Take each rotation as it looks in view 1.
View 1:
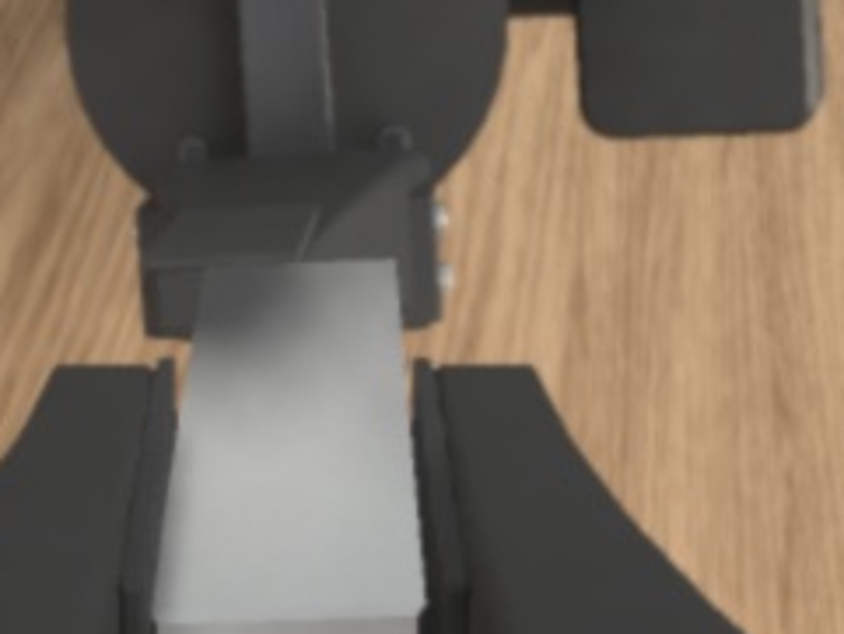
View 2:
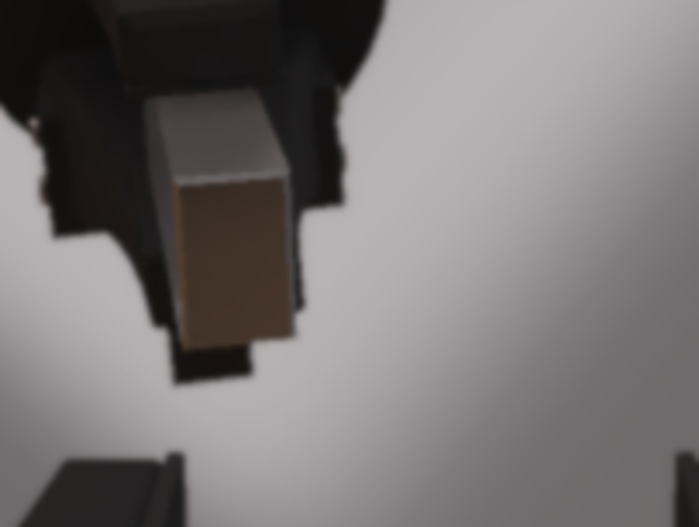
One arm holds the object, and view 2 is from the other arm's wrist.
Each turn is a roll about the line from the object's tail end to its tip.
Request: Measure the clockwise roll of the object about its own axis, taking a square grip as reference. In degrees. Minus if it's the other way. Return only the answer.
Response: -2
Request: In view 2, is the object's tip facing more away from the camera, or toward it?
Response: Toward
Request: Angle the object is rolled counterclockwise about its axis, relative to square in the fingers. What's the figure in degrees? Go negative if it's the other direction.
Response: +2
